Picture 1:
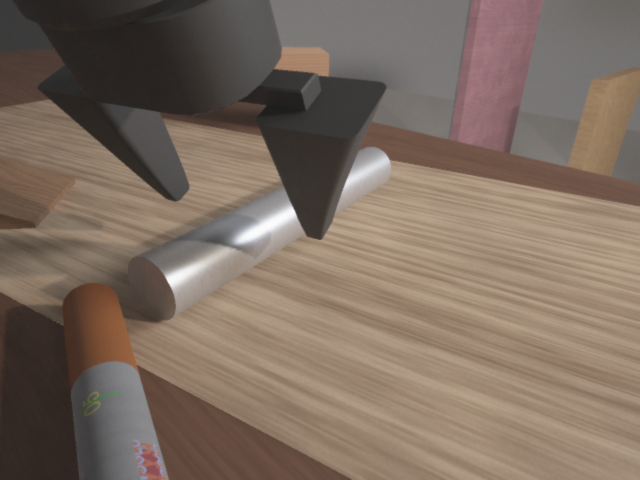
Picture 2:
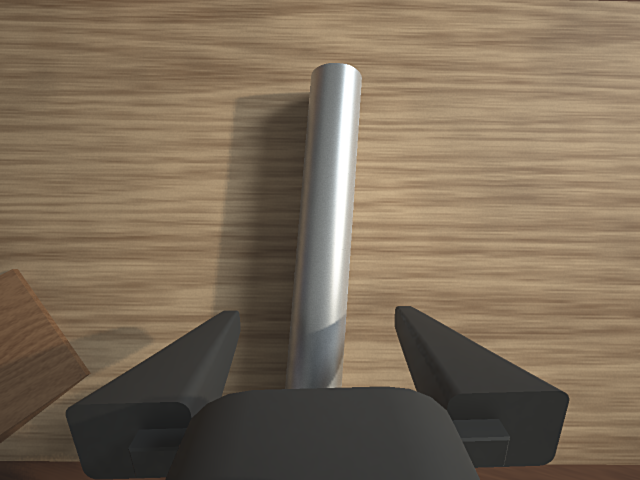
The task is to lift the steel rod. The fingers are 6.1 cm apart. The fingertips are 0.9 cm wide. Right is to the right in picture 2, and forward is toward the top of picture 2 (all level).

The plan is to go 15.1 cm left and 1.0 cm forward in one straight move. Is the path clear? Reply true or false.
false
